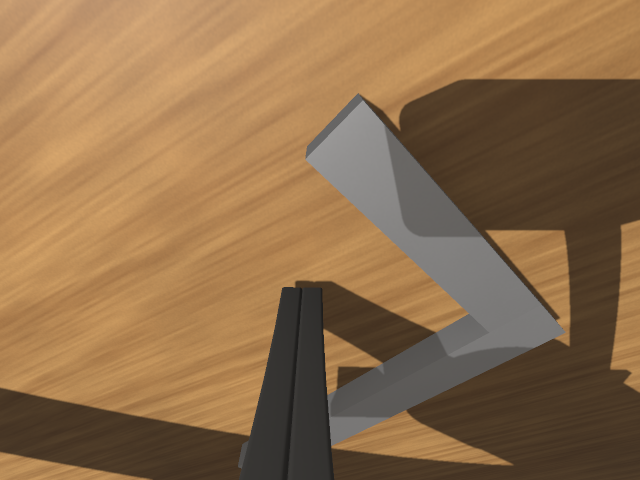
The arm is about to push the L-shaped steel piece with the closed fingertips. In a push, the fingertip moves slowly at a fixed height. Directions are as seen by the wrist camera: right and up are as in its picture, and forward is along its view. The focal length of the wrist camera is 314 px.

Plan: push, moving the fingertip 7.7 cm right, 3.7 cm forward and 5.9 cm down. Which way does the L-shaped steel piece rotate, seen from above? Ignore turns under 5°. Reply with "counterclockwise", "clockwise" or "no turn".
no turn

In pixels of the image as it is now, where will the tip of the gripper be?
(471, 413)

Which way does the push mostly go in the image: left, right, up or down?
right

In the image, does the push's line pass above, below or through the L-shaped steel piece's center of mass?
Through it

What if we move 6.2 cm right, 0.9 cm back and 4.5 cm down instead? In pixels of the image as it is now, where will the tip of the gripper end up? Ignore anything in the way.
(491, 448)

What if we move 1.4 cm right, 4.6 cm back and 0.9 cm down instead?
(357, 393)

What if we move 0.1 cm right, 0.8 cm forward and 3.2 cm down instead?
(306, 384)
